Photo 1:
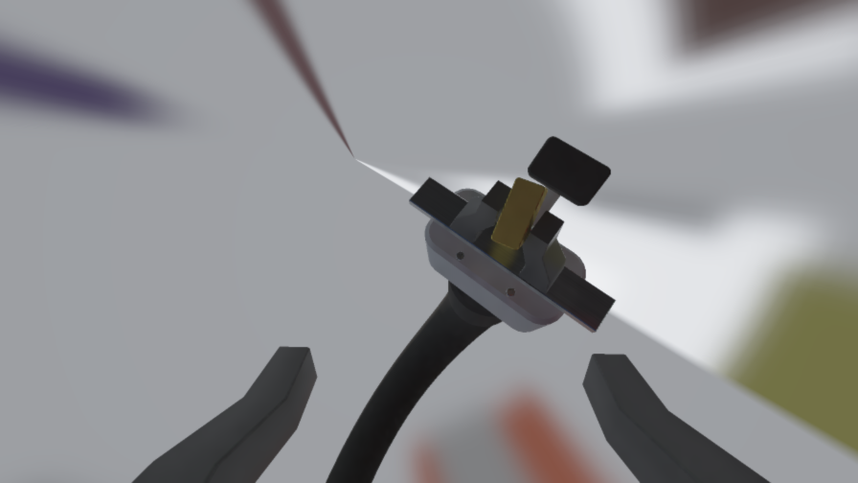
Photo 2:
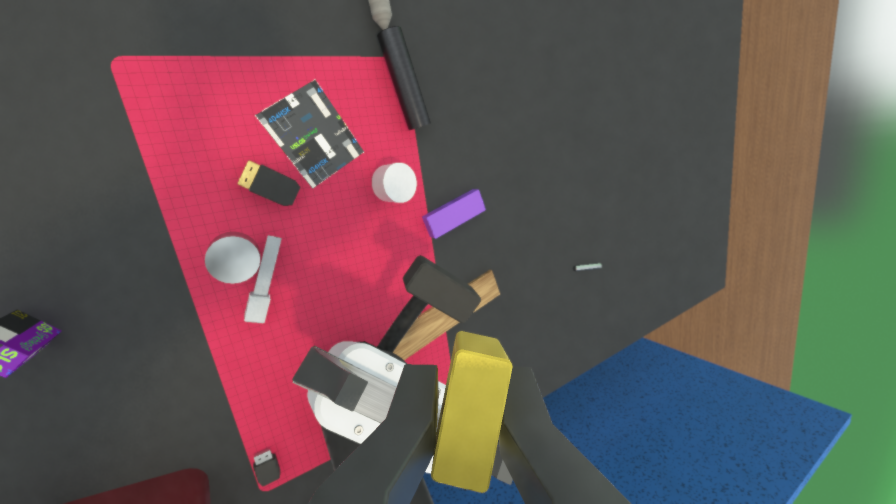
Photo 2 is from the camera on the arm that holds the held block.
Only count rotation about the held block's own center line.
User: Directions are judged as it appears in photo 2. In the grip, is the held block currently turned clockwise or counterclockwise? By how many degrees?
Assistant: 11 deg clockwise
